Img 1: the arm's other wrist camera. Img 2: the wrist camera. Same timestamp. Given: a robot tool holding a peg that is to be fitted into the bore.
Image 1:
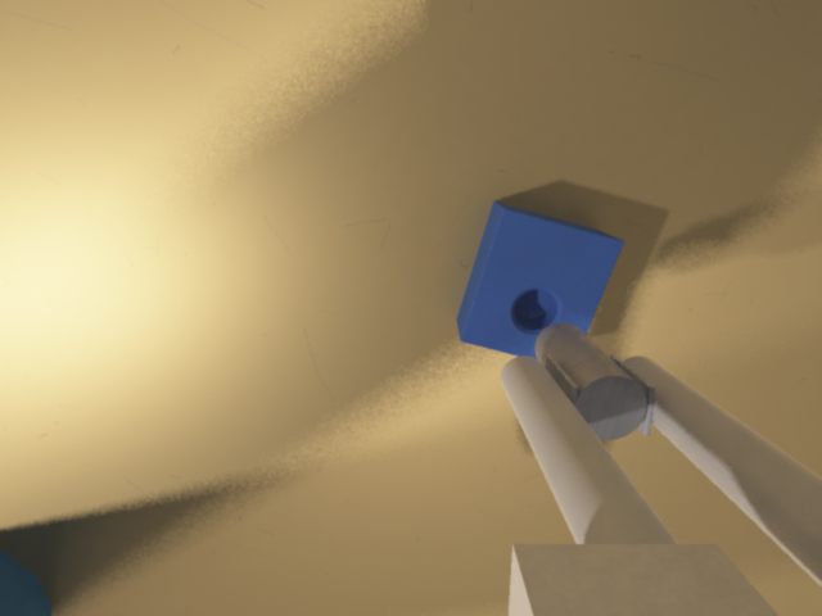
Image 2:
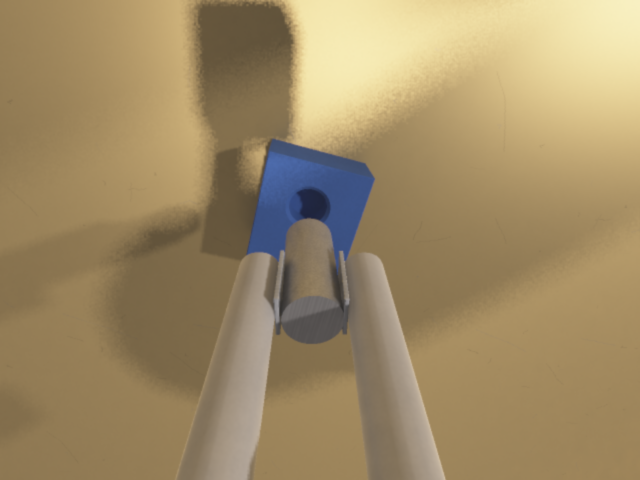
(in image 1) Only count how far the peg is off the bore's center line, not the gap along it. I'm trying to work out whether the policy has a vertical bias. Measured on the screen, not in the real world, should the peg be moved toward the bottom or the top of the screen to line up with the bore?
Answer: Top
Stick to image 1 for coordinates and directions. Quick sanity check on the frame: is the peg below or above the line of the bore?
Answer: Below
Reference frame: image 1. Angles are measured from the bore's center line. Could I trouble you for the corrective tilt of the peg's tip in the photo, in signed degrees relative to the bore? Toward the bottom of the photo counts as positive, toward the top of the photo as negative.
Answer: -4°
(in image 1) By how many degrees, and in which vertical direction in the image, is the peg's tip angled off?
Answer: 4° down
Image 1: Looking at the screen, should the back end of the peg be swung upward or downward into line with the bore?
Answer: downward
